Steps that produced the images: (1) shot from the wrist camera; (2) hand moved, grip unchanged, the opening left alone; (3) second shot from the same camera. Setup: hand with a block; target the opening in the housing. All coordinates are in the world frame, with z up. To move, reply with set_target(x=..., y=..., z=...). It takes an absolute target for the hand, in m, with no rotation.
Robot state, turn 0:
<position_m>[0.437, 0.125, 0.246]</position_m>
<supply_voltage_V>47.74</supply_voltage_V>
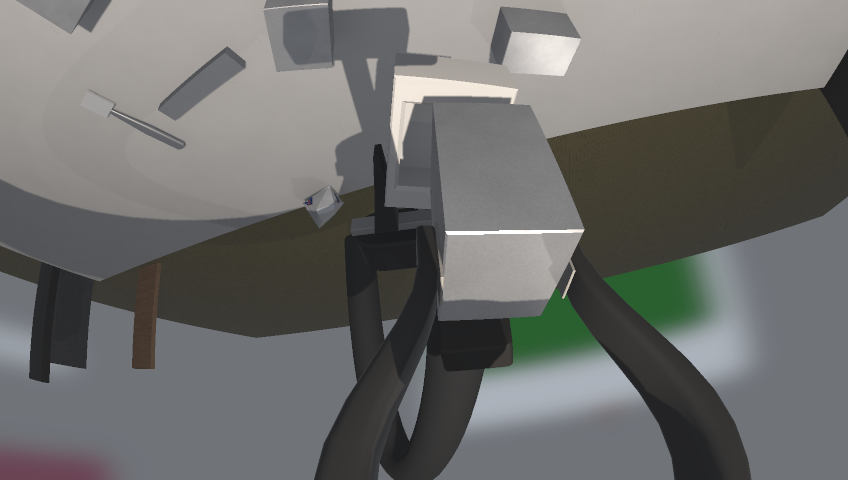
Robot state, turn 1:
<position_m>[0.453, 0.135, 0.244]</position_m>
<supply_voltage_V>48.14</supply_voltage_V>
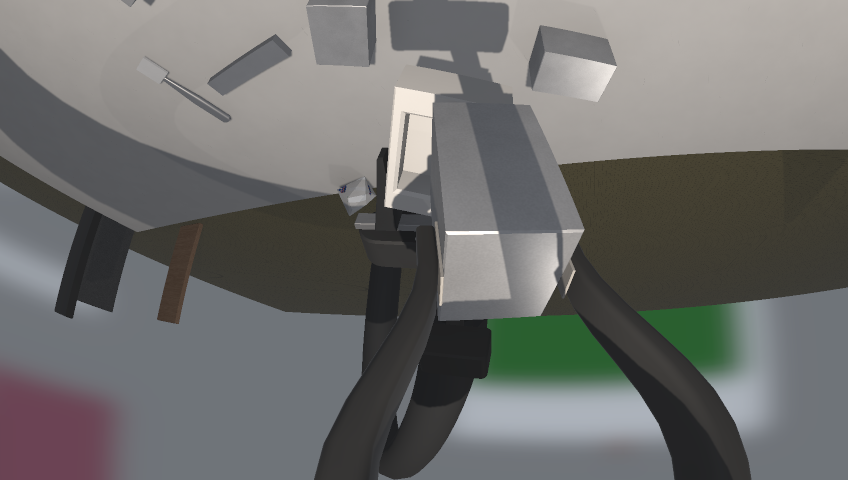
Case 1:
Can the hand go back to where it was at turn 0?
set_target(x=0.437, y=0.125, z=0.246)

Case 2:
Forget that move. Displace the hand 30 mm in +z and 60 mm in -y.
set_target(x=0.453, y=0.075, z=0.274)
